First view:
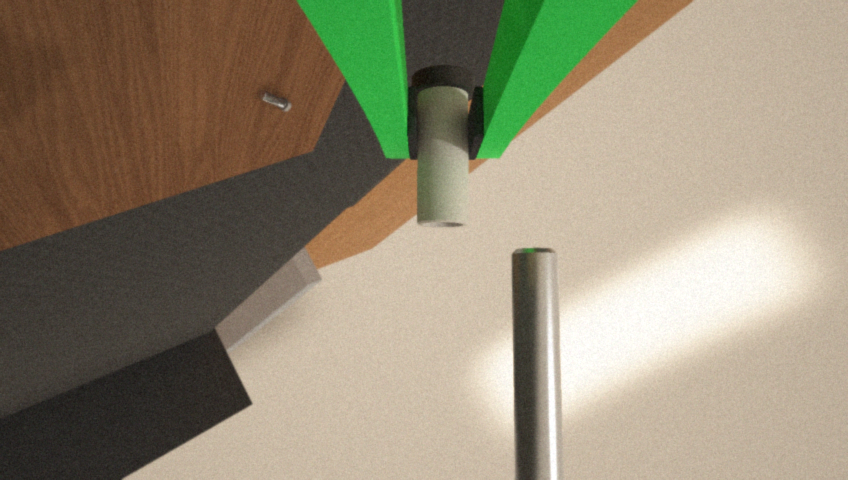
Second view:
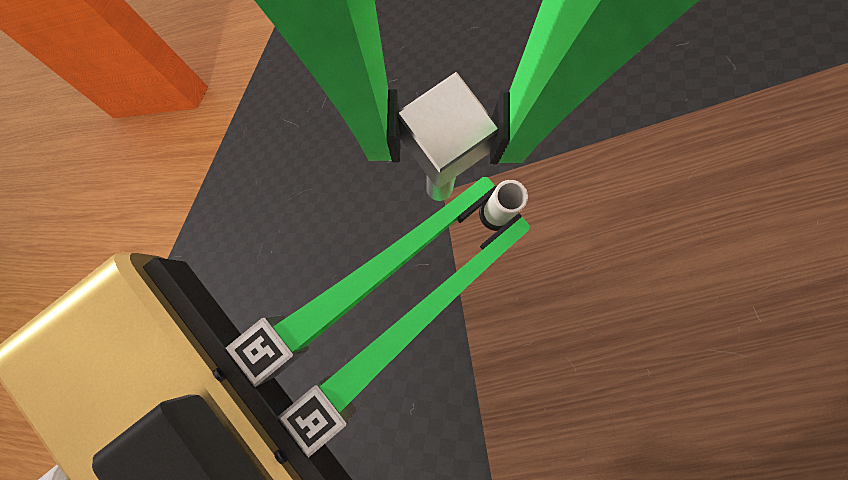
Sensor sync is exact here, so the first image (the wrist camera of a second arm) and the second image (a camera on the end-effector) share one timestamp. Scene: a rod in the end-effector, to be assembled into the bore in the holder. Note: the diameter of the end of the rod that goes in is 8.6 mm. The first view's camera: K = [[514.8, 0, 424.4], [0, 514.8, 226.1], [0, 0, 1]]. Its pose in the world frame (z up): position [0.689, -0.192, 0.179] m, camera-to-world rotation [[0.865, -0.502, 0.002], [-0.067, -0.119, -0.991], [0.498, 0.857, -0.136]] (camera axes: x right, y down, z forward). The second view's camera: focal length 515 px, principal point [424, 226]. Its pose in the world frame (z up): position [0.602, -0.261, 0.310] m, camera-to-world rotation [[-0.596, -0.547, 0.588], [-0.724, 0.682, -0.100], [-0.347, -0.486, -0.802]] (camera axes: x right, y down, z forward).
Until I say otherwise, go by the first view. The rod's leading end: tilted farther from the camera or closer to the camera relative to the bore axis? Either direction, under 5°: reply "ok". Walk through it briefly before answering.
Leading end at [534, 249]
30 mm back along its center line: [537, 415]
If it were straight, that would be at [537, 415]
The difference has a component of 0.0 px closer to the camera
At about 1.47 px/mm, that's 0.0 / 1.47 = 0.0 mm
Its back end leans asin(0.0 / 30) = 0° that way
So: ok

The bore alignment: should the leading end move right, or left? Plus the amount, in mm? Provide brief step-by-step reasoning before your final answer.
Leading end at [534, 249], bore at [442, 224]
Gap along the axis ≈ 6.7 mm
Pushed straight in, it lands at [533, 213]
Its miss has a component of 90.5 px right
Scale that way ≈ 4.9 px/mm
Offset = 90.5 / 4.9 = 18.5 mm
So: Left, 18.5 mm

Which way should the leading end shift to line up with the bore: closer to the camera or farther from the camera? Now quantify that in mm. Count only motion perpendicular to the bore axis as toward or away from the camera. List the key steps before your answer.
The first view: leading end at [534, 249], bore at [442, 224]
The second view: leading end at [439, 188], bore at [511, 196]
Let g be the gap along the axis, d the offset away from the first view's camera, and s the offset to the right in the first view
s ≈ 18.5 mm
In the first view it looks 4.5 mm out along the axis: 0.99 g + 0.12 d - 0.01 s = 4.5
In the second view it looks -12.4 mm out along the axis: 0.26 g + 0.96 d + 0.07 s = -12.4
Solving: g = 6.7 mm, d = -16.1 mm
So: Farther, 16.1 mm
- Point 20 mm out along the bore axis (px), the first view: [442, 315]
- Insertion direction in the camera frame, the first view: [0.01, -0.99, 0.12]
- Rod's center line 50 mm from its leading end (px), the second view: [445, 140]
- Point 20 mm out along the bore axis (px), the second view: [522, 182]
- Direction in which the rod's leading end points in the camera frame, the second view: [0.00, 0.14, 0.99]
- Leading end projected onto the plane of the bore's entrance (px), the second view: [438, 192]
